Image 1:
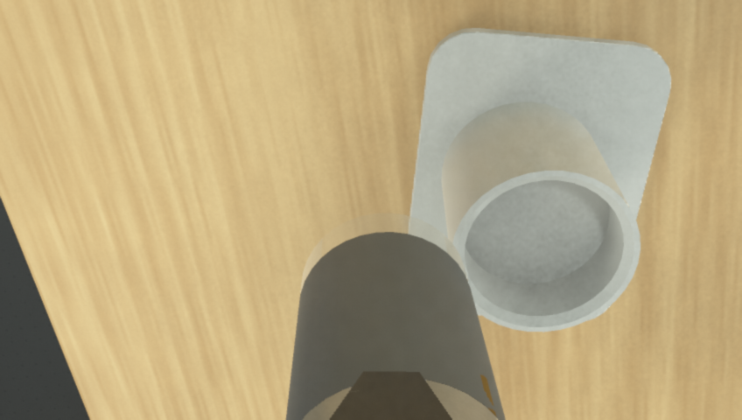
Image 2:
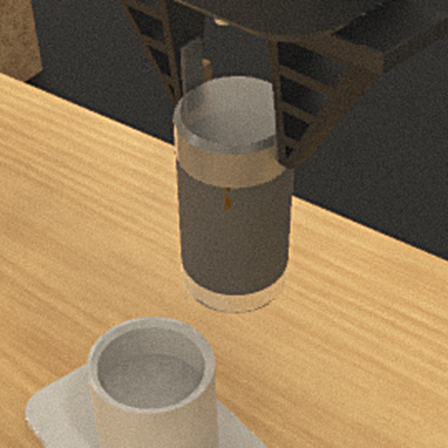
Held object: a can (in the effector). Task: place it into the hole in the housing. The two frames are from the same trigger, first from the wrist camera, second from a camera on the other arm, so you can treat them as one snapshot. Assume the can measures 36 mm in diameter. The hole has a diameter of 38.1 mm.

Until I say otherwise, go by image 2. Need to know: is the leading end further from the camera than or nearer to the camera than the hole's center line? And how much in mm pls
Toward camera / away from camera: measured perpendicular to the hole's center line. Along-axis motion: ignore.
22.4 mm further

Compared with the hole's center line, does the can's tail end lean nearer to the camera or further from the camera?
nearer

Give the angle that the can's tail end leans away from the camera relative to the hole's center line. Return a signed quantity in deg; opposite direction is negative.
-5

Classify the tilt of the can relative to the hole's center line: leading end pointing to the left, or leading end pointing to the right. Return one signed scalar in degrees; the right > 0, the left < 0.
-1
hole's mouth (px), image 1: (544, 255)
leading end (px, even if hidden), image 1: (383, 284)
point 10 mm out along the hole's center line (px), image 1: (552, 278)
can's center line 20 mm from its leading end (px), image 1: (387, 333)
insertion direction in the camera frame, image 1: [0.02, -0.47, 0.88]
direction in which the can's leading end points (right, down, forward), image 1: [-0.02, -0.40, 0.92]
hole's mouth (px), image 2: (149, 362)
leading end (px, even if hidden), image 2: (234, 277)
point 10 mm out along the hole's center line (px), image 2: (147, 343)
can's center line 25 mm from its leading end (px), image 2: (234, 227)
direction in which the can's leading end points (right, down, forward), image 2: [0.16, 0.69, 0.70]
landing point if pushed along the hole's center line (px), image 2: (235, 312)
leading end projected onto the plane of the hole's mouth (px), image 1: (384, 243)

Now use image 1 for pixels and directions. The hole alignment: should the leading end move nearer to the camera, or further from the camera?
further

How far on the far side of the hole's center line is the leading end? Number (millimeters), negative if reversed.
-9.7
